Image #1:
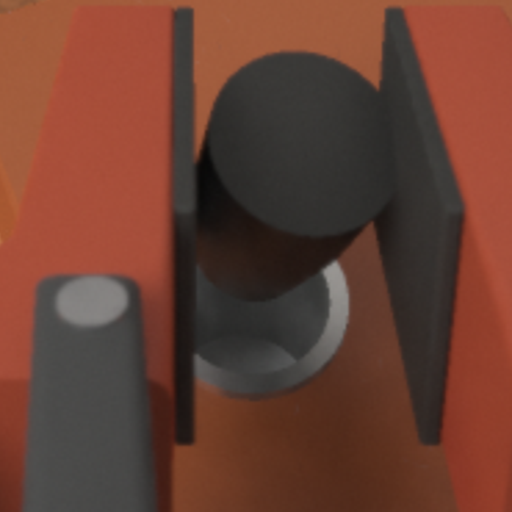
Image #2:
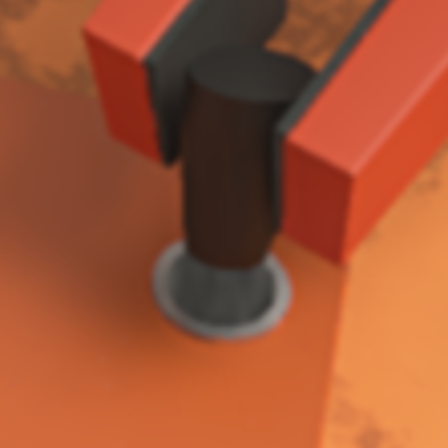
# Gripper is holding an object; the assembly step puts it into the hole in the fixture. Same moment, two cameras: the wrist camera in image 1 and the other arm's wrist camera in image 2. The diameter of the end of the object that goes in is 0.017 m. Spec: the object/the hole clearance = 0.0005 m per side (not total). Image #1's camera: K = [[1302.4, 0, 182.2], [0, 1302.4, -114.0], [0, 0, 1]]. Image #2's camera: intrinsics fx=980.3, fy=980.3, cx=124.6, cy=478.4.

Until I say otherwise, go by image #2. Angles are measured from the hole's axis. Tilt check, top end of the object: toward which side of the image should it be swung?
Right
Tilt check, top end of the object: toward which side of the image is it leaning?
Left
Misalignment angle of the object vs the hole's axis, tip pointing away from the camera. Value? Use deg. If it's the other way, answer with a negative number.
-14
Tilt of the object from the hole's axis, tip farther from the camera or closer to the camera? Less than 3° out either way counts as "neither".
closer
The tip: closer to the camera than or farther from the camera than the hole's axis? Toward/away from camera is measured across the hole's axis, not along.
closer
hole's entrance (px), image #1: [249, 296]
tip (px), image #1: [251, 240]
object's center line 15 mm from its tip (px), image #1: [280, 187]
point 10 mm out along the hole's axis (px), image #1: [252, 249]
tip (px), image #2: [226, 247]
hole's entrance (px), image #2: [221, 284]
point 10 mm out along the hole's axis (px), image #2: [231, 238]
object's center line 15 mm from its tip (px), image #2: [241, 153]
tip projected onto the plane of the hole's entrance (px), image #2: [217, 289]
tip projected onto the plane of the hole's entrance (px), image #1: [248, 284]
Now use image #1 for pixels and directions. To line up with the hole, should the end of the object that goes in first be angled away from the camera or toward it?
toward
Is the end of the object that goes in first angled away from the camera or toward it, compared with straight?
away
